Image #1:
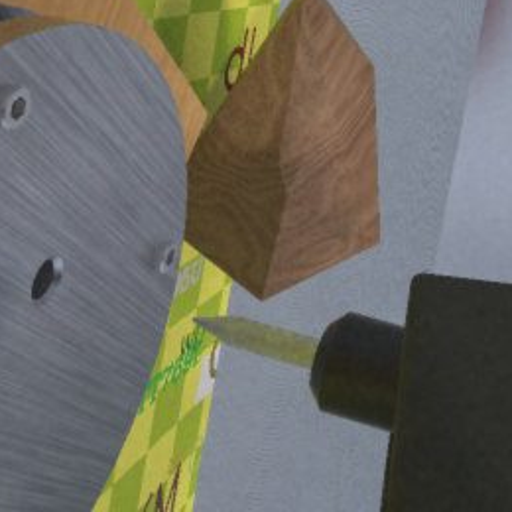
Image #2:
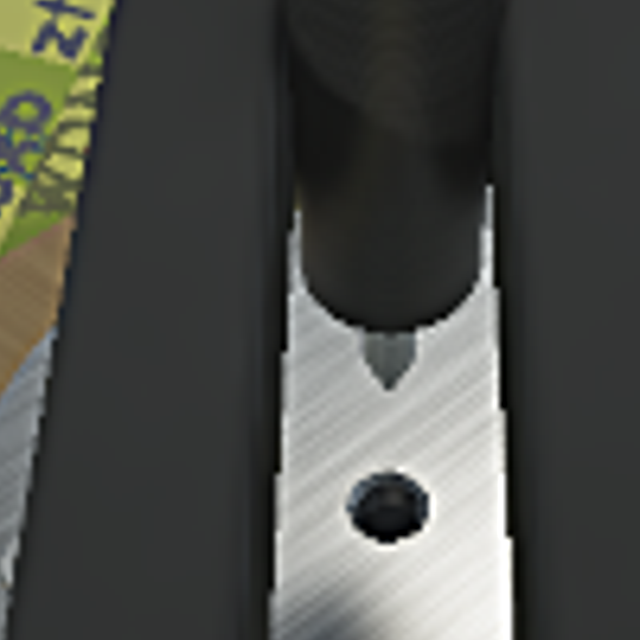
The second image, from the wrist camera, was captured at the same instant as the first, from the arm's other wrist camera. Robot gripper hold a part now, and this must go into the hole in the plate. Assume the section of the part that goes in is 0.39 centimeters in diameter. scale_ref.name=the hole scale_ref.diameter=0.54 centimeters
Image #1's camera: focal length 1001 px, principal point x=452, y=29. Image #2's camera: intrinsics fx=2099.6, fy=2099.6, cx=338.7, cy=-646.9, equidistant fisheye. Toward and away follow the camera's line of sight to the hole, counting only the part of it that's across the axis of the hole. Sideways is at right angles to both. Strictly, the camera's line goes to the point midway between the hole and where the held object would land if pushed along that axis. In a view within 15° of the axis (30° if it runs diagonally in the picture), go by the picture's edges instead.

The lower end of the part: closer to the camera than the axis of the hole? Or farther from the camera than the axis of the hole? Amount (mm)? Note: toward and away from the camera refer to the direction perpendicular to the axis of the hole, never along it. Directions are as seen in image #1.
Farther, 1 mm
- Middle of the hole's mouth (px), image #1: x=47, y=280
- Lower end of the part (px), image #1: x=193, y=319
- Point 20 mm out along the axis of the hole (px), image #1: x=182, y=319
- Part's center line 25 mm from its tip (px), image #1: x=373, y=371
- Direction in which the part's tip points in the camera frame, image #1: [-0.96, -0.21, 0.18]
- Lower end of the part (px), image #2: x=389, y=388
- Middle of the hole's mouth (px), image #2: x=388, y=507
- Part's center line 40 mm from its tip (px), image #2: x=392, y=92
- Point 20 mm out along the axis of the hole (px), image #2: x=388, y=402
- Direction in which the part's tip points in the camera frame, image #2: [0.01, 0.83, 0.56]
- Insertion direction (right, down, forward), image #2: [0.02, 0.83, 0.56]
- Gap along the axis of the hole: 21 mm
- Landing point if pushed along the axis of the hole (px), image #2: x=389, y=499
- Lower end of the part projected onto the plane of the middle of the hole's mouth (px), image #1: x=50, y=278
